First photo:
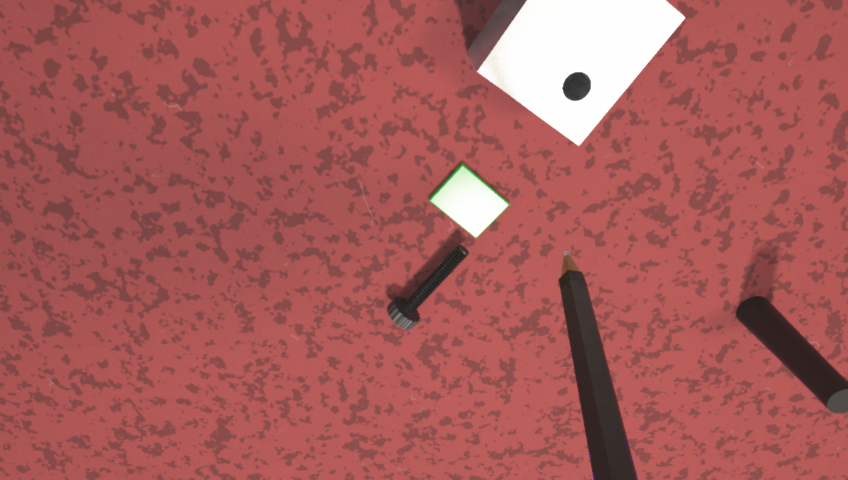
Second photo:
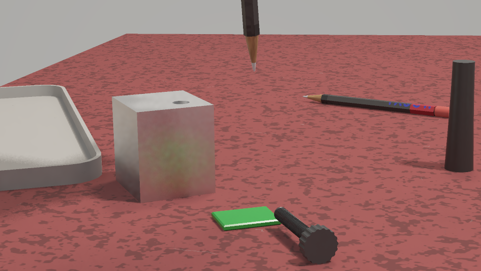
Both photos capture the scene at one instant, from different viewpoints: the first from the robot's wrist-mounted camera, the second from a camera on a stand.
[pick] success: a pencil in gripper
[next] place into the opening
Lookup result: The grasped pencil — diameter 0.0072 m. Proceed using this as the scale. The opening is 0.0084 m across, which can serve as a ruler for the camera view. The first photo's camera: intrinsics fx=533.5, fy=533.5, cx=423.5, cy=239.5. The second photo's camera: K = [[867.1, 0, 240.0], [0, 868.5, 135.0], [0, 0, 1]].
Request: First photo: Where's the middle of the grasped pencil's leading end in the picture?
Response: (565, 251)
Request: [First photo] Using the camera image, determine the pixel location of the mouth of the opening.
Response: (576, 86)
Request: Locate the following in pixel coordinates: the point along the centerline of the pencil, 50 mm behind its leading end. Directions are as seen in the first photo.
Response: (590, 363)
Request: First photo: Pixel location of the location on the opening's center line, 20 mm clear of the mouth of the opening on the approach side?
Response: (597, 100)
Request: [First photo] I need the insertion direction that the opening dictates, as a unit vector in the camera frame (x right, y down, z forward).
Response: [0.00, -0.44, 0.90]
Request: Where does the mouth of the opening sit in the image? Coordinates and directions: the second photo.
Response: (180, 102)
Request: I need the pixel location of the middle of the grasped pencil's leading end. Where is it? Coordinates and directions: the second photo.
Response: (254, 71)
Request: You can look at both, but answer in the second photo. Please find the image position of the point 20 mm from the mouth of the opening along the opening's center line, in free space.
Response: (179, 61)
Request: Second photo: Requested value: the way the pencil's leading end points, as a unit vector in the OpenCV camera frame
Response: [0.07, 0.94, 0.34]
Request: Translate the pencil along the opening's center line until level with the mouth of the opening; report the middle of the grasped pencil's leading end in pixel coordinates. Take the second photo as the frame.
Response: (254, 112)
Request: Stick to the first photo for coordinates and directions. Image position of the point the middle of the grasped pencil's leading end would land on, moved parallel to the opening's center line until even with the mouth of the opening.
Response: (551, 224)
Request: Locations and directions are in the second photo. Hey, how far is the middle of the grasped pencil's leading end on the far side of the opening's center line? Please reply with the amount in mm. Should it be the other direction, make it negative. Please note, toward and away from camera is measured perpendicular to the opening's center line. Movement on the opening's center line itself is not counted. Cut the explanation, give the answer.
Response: -26
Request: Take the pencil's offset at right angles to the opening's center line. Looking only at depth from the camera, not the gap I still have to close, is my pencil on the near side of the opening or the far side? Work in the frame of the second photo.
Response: It's on the near side.
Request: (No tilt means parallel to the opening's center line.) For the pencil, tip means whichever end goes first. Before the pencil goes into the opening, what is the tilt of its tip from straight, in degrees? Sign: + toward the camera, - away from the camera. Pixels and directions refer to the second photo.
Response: -7°
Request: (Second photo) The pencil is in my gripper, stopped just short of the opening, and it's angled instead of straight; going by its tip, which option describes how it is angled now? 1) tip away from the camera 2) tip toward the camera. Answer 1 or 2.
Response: 1
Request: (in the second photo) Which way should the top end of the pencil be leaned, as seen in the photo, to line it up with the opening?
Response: Right
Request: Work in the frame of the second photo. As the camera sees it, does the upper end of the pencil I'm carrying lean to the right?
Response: No
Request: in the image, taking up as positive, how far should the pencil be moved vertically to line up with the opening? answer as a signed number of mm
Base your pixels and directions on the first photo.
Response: +43 mm
